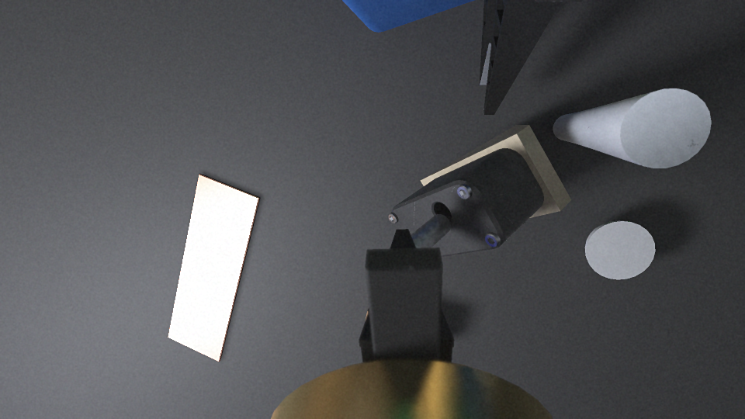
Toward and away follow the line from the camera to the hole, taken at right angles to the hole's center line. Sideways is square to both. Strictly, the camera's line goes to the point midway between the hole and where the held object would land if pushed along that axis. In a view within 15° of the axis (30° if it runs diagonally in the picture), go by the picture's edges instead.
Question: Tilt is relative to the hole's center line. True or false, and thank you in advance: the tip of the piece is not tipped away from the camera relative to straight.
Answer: False
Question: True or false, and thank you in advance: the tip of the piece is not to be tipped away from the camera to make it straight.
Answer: True
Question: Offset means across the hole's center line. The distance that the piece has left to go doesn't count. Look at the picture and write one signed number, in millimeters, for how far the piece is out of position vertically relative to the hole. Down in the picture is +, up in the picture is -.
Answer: +4 mm
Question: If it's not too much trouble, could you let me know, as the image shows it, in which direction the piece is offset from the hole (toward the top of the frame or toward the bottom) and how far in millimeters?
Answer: Toward the bottom of the frame, 4 mm
